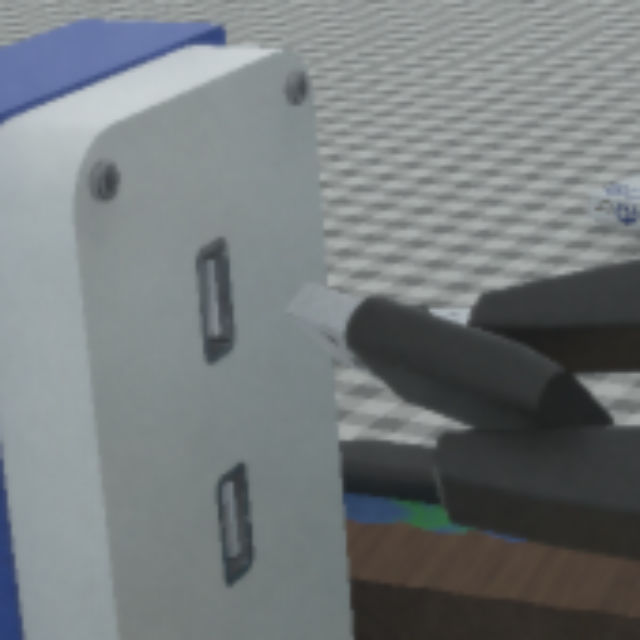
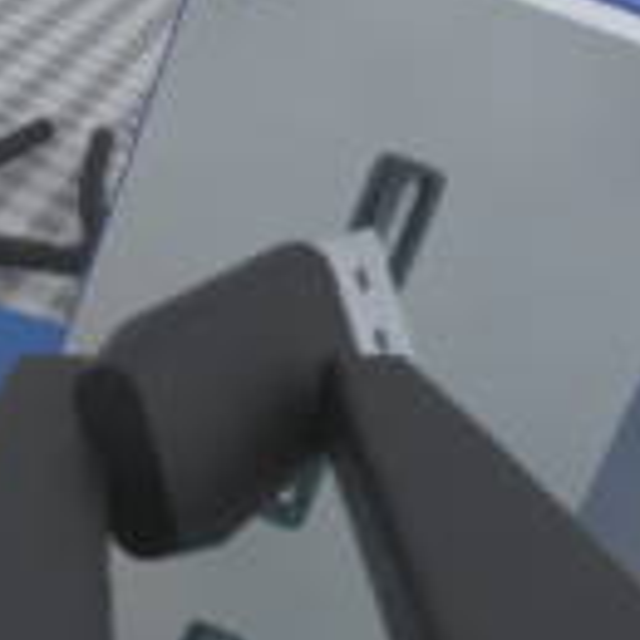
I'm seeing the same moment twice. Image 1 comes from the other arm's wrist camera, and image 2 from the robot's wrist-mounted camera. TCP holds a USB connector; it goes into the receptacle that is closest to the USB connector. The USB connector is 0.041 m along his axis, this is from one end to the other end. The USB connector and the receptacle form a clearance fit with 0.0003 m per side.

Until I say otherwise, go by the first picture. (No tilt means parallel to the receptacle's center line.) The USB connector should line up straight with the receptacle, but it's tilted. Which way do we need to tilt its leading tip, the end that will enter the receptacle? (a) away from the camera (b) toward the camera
b
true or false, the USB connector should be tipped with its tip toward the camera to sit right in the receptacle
true
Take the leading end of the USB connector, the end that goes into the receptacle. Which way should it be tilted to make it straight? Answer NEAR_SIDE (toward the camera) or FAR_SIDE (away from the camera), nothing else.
NEAR_SIDE
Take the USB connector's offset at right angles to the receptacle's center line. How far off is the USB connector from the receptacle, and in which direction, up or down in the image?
1.3 mm down
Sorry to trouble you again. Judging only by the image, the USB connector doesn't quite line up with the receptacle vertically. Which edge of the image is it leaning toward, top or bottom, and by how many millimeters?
Bottom, 1.3 mm
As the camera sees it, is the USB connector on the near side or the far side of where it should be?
the near side
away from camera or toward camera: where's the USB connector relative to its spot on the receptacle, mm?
toward camera, 0.9 mm
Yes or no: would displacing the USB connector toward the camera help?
No
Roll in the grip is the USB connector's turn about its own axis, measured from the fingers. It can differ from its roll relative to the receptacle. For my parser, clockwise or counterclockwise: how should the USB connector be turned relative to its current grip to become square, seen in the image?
clockwise
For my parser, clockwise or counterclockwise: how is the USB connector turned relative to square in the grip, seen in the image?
counterclockwise
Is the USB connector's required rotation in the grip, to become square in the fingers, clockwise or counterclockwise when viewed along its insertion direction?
Clockwise
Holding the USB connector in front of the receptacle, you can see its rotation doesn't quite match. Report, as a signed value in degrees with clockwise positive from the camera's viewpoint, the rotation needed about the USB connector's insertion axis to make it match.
+42 degrees
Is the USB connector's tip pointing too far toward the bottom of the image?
No
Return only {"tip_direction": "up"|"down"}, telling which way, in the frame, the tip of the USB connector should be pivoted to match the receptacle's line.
{"tip_direction": "down"}
